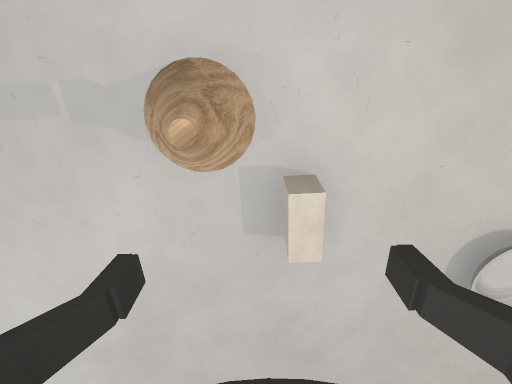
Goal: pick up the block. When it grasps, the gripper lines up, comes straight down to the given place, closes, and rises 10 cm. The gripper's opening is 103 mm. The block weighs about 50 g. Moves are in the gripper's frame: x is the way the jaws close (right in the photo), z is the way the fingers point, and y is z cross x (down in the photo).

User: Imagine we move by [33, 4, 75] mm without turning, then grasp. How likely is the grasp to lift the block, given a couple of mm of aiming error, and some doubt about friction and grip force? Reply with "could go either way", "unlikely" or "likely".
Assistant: could go either way

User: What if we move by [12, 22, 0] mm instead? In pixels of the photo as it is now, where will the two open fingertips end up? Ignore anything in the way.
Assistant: [180, 305] and [407, 298]

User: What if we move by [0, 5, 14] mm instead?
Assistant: [156, 256] and [372, 249]
